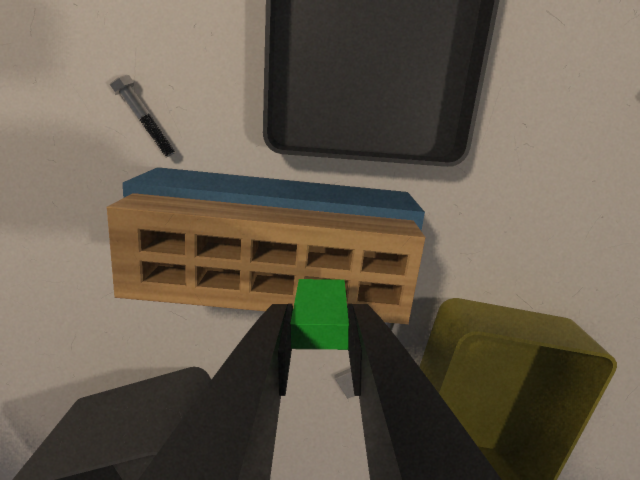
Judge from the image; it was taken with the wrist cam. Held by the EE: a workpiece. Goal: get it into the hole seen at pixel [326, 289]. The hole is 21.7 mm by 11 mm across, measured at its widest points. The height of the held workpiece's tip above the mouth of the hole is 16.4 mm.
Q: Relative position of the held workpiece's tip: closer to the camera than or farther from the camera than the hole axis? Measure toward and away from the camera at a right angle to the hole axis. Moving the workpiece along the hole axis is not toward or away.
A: closer

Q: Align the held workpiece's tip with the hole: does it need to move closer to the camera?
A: no

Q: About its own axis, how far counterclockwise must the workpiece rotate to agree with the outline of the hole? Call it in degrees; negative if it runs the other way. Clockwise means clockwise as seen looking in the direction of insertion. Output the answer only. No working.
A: -5.6

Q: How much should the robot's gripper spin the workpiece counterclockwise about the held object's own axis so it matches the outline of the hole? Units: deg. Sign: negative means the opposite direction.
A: -5.6

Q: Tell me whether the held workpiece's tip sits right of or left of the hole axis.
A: left

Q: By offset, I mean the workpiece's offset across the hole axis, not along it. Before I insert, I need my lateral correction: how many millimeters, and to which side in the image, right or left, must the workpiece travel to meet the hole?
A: 2 mm, right

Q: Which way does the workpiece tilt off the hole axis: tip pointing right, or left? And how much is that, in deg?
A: 0.6° right

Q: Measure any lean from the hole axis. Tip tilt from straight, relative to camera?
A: 3.1° away from the camera.

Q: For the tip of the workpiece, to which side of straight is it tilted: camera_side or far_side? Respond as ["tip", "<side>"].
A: ["tip", "far_side"]

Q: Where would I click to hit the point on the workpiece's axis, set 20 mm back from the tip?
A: (320, 309)

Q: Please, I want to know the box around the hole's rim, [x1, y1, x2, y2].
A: [304, 277, 348, 300]

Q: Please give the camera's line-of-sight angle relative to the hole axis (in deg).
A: 26.9

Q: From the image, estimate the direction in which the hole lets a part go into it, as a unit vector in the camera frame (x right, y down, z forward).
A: [0.01, -0.34, 0.94]

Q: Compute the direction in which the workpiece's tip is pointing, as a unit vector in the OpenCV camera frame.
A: [0.02, -0.29, 0.96]

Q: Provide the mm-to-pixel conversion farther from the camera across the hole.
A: 1.8

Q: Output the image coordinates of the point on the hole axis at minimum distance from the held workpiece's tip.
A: (326, 305)

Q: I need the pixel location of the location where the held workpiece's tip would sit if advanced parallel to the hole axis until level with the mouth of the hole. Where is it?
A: (321, 274)
